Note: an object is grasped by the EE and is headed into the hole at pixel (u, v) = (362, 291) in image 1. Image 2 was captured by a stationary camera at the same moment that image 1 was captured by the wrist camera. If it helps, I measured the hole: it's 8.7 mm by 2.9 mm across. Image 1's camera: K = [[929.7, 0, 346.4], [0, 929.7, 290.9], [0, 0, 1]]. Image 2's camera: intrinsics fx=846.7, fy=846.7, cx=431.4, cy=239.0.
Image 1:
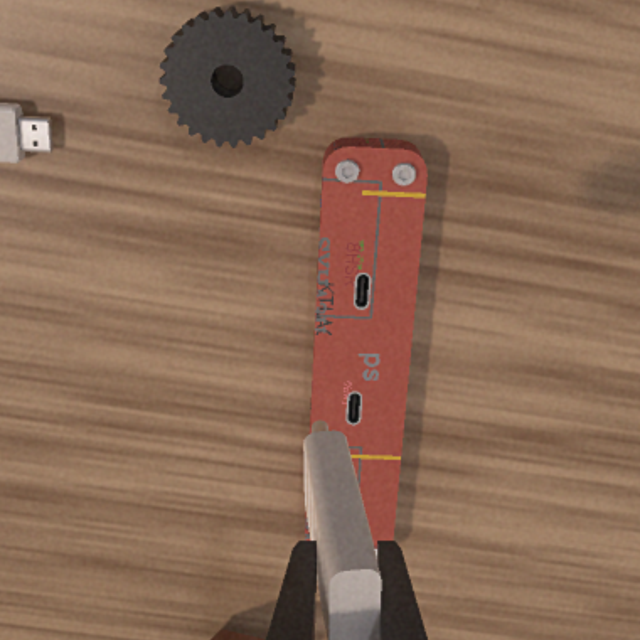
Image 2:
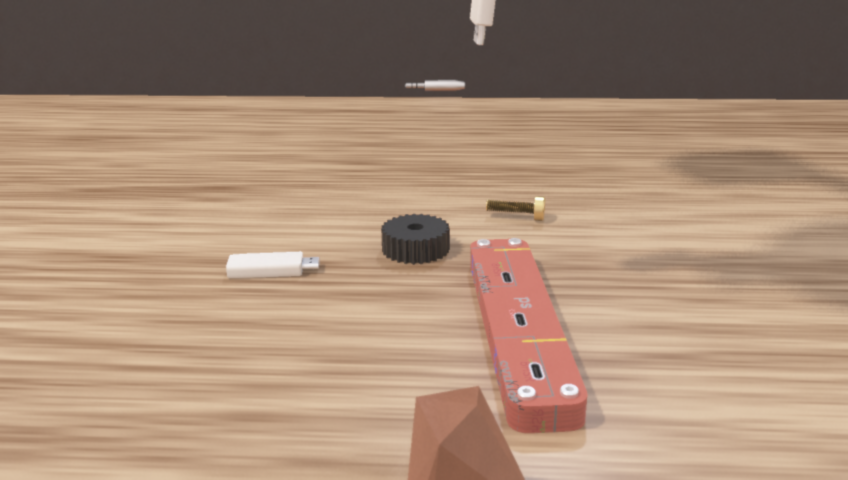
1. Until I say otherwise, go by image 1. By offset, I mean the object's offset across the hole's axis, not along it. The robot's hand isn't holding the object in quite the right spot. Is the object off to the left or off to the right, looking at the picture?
It's off to the left.
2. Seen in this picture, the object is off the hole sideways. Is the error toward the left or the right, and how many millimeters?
Toward the left, 9.5 mm
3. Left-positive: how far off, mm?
9.5 mm
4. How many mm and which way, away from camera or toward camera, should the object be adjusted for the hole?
11.9 mm away from the camera.
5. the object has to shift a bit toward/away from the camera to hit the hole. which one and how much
away, 11.9 mm
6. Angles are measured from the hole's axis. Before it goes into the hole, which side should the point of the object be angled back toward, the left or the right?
It should be angled back toward the right.
